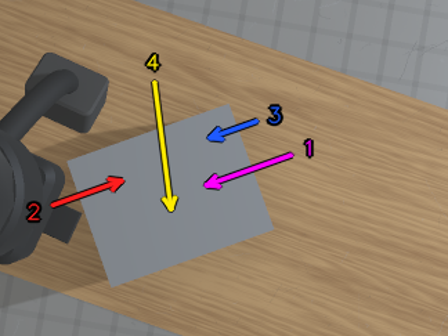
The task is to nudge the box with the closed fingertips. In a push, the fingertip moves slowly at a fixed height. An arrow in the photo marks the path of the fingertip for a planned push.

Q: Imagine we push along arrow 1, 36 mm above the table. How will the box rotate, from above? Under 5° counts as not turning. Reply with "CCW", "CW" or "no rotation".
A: no rotation
